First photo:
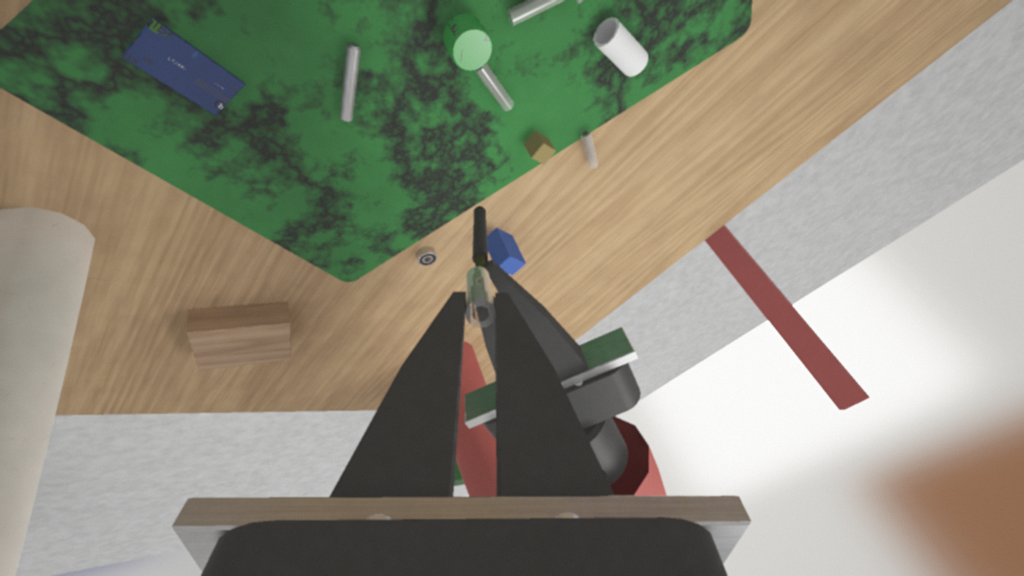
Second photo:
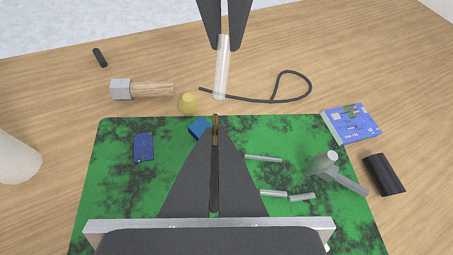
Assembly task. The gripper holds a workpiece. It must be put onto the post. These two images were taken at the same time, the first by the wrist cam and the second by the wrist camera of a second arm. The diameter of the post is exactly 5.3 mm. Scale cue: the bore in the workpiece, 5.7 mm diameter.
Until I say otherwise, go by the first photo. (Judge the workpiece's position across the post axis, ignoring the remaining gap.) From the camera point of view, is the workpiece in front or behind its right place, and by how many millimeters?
In front, 6.7 mm
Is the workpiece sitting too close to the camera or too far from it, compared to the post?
Too close
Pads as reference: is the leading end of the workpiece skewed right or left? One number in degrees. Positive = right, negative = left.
-2
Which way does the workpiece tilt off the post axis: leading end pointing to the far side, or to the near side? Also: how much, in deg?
far side, 9°
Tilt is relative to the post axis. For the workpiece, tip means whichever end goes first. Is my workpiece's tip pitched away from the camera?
Yes.
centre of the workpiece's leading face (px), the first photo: (477, 277)
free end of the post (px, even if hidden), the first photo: (480, 281)
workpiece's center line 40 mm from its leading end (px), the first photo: (480, 309)
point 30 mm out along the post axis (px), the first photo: (480, 313)
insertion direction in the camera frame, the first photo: [-0.07, -0.45, 0.89]
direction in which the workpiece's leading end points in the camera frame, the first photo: [-0.10, -0.29, 0.95]
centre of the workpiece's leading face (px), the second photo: (218, 98)
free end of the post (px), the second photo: (215, 114)
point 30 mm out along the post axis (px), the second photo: (215, 75)
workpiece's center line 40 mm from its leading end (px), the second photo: (224, 42)
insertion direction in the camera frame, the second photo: [-0.04, 0.88, 0.47]
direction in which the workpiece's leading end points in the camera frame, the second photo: [-0.13, 0.93, 0.34]
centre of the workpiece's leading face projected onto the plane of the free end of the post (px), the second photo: (217, 111)
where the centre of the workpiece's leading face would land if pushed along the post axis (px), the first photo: (477, 267)
